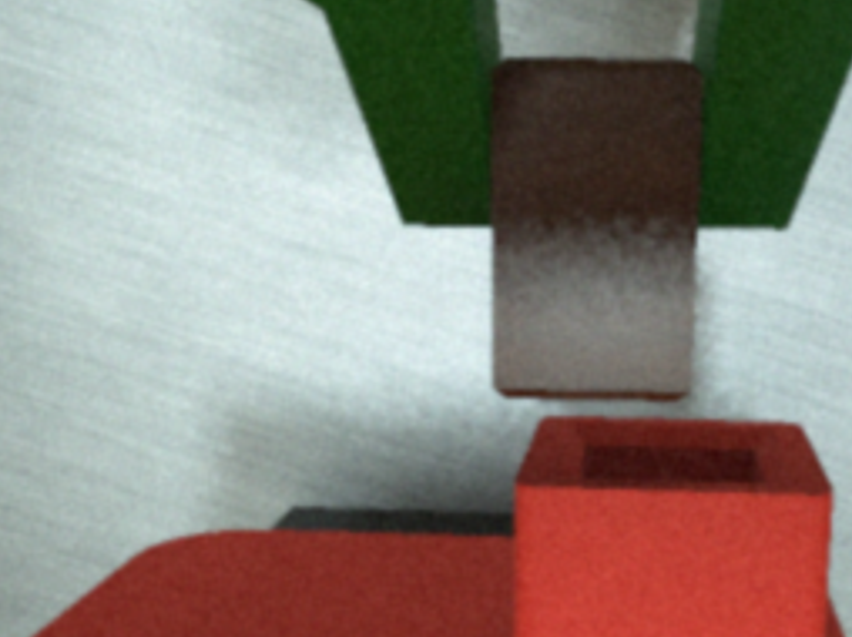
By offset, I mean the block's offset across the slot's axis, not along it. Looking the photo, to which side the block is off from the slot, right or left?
Left

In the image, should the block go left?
No

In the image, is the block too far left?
Yes

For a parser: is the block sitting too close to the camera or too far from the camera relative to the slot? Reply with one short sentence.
It is too close to the camera.

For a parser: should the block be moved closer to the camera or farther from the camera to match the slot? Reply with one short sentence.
It should be moved farther from the camera.

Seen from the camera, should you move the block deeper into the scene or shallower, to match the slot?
Deeper
